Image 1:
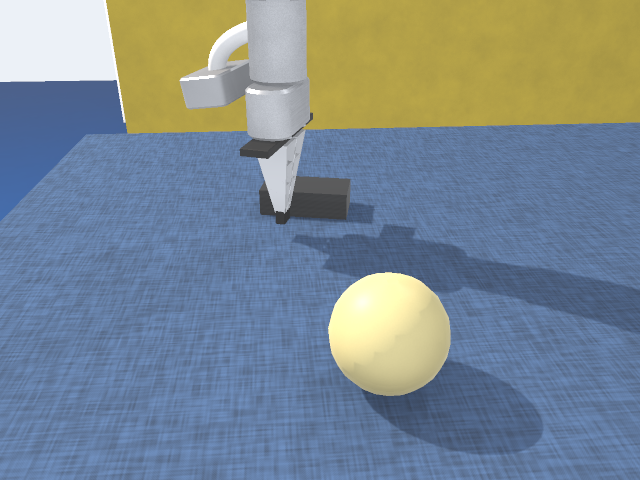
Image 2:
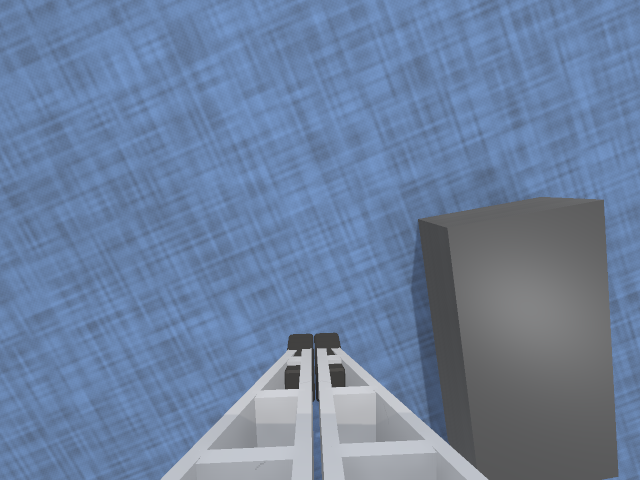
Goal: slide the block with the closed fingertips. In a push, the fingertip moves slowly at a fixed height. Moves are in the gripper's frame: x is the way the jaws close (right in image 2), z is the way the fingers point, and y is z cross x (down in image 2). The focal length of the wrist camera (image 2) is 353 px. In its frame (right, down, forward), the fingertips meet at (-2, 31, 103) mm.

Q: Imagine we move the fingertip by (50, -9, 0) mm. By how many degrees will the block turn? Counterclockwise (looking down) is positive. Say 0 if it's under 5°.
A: -20

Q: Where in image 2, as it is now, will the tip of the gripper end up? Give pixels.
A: (483, 310)

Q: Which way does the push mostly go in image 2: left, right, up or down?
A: right

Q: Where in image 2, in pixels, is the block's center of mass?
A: (512, 340)

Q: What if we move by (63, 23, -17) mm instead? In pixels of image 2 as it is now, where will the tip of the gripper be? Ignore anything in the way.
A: (560, 449)

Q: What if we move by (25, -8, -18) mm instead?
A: (419, 343)

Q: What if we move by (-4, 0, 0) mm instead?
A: (300, 347)
